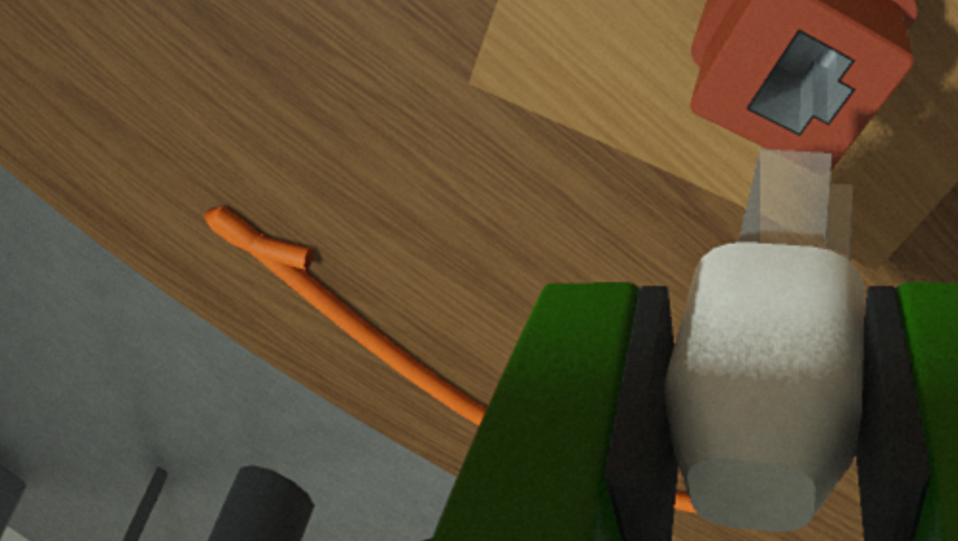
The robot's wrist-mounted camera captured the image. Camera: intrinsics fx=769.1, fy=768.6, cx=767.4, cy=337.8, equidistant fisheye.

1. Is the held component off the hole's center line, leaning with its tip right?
yes
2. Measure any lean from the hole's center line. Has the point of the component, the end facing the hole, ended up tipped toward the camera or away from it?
Away from it
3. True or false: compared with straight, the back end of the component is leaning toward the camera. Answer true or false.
true
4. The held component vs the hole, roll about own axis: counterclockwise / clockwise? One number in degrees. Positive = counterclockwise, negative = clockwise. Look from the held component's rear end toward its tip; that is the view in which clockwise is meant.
30
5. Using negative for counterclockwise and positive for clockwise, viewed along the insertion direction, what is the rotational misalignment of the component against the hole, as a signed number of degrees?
-30°
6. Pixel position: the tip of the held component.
(794, 200)
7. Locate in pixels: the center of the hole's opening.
(799, 84)
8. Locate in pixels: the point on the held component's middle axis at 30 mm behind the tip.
(757, 454)
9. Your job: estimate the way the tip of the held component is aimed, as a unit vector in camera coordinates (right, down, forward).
[0.11, -0.71, 0.70]
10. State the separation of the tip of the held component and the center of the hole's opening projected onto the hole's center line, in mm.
23 mm
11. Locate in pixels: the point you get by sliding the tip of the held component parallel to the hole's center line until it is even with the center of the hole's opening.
(799, 85)
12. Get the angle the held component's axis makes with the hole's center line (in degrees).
4°
